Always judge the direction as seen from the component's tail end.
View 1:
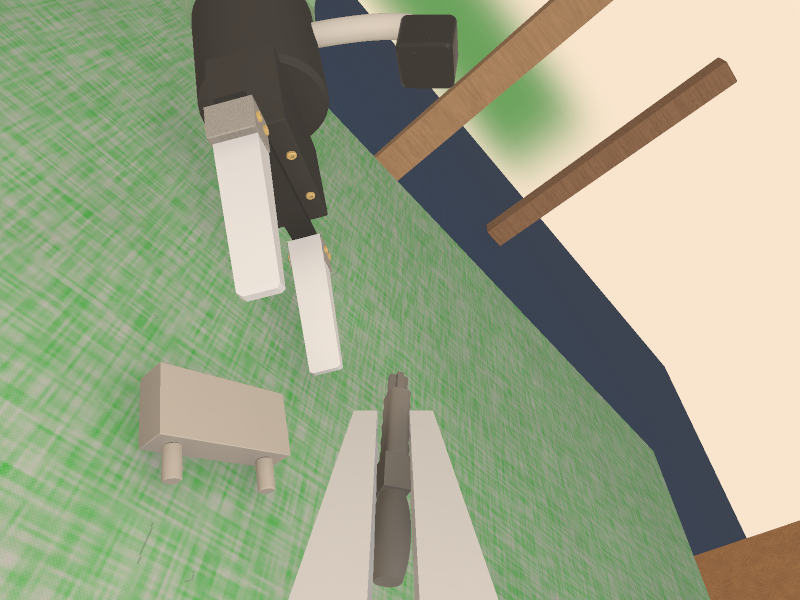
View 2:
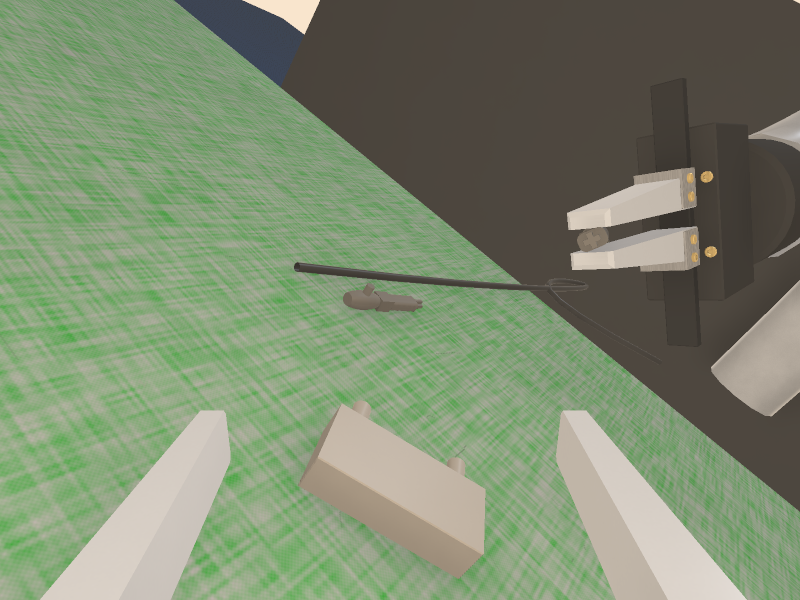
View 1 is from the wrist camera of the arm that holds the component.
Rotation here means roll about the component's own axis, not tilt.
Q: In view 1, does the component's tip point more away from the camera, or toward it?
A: Away

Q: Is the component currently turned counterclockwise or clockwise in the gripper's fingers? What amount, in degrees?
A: Clockwise, 18 deg
